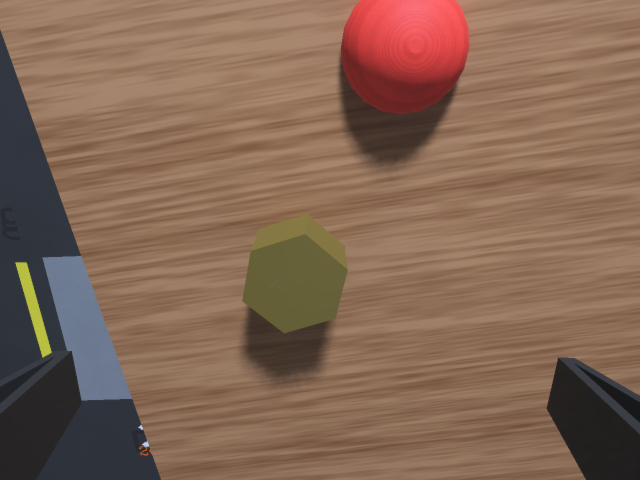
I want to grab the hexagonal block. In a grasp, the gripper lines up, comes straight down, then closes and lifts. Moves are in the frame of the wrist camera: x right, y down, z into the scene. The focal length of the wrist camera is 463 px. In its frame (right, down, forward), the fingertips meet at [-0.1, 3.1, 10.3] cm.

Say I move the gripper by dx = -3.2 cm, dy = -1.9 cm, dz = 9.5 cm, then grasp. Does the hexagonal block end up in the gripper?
Yes.
